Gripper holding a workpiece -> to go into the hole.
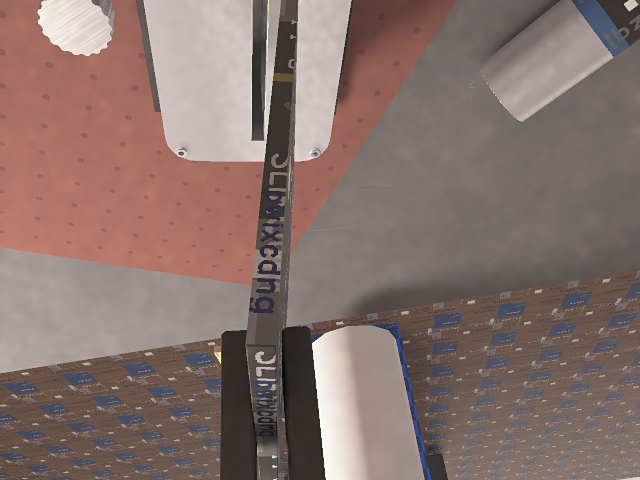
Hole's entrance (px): (259, 67)
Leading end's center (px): (288, 102)
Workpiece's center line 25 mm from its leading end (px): (284, 159)
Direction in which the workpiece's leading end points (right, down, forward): [0.01, -0.78, 0.63]
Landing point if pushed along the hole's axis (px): (282, 39)
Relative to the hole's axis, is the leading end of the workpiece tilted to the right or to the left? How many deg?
6° right
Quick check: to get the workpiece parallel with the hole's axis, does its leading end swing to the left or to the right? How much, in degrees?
6° left
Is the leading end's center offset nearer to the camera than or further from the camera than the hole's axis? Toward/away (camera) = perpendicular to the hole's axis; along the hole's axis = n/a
Nearer
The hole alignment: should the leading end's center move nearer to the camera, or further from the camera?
Further
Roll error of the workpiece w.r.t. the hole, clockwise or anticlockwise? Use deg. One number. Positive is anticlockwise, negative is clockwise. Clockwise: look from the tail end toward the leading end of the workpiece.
3
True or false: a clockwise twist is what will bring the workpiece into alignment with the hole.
True
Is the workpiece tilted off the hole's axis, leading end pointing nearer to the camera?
No
